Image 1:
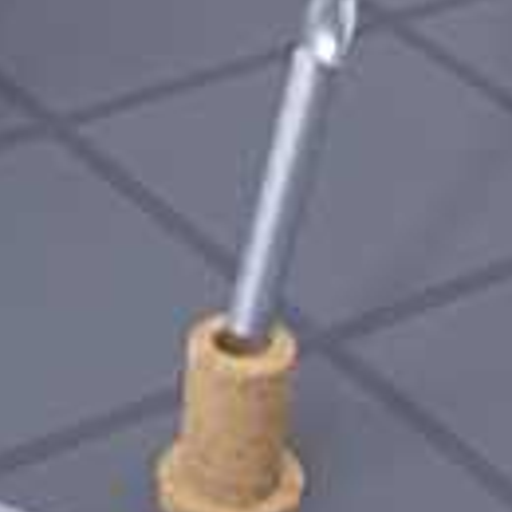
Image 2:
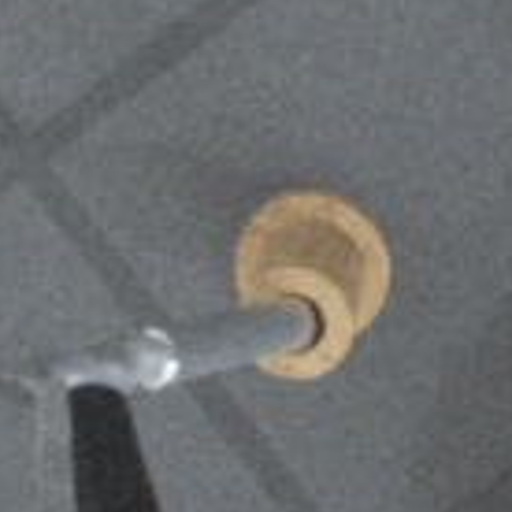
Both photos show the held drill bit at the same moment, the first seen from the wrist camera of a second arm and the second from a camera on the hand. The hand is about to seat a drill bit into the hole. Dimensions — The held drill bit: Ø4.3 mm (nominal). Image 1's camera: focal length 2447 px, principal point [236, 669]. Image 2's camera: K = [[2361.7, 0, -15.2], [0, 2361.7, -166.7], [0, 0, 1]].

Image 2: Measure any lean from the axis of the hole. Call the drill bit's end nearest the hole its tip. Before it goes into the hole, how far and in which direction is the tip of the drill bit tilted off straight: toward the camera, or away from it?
4° away from the camera
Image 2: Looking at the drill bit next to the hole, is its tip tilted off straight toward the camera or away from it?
Its tip is tilted off away from the camera.
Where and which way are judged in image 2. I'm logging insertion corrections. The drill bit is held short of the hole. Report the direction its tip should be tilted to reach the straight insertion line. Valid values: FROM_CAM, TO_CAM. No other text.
TO_CAM
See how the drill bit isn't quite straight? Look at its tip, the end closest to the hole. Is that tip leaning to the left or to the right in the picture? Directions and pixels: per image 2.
Right
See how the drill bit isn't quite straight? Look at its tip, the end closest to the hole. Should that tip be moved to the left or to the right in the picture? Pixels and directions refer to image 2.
Left
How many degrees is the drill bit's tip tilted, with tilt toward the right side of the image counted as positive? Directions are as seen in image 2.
21°
